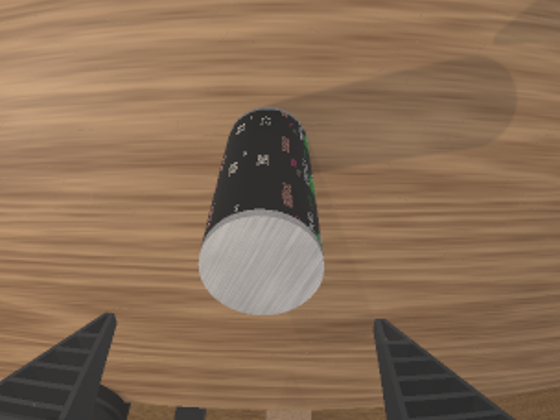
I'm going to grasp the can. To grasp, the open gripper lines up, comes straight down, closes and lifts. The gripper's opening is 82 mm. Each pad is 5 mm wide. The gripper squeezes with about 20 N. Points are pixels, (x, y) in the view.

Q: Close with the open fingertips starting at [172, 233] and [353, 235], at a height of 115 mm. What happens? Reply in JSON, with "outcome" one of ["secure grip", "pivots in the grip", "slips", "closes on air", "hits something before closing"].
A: {"outcome": "secure grip"}
